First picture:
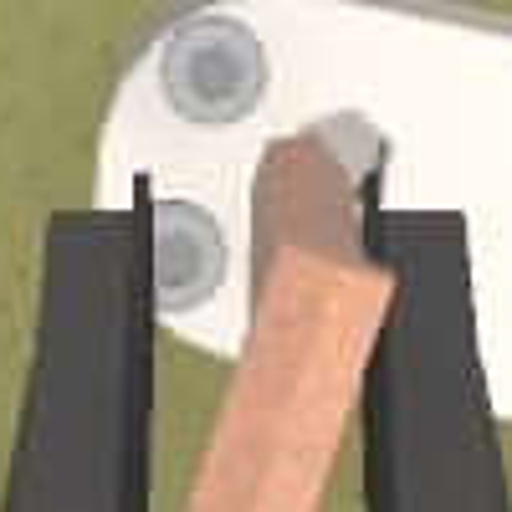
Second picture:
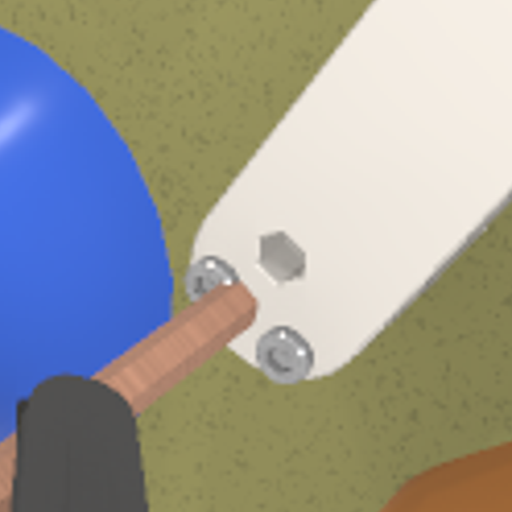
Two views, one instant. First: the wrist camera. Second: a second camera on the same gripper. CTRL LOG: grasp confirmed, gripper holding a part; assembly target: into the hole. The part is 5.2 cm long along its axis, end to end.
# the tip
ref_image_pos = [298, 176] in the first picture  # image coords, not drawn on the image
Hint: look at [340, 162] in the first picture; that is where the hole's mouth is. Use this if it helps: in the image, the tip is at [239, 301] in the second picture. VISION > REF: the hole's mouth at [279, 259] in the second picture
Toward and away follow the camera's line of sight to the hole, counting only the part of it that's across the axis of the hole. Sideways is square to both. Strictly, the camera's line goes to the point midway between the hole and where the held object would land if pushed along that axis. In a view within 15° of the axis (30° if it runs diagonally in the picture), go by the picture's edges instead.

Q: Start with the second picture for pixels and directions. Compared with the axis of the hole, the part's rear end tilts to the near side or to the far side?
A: Far side
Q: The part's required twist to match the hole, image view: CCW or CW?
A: CCW
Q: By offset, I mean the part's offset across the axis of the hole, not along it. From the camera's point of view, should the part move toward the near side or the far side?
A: Toward the near side.
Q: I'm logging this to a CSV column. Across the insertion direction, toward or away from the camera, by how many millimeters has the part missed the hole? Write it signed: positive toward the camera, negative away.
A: -2.5
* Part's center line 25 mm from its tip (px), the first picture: [305, 238]
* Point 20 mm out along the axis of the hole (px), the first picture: [363, 215]
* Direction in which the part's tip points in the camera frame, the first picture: [0.00, 0.03, 1.00]
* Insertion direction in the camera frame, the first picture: [-0.03, 0.01, 1.00]
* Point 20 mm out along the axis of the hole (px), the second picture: [180, 335]
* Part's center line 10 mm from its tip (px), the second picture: [185, 342]
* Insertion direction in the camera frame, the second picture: [0.58, -0.33, 0.75]
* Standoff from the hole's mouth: 6.6 mm
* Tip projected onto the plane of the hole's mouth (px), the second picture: [269, 277]
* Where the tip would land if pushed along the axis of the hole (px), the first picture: [293, 160]
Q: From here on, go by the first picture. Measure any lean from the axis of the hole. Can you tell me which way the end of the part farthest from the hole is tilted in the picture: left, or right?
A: Left
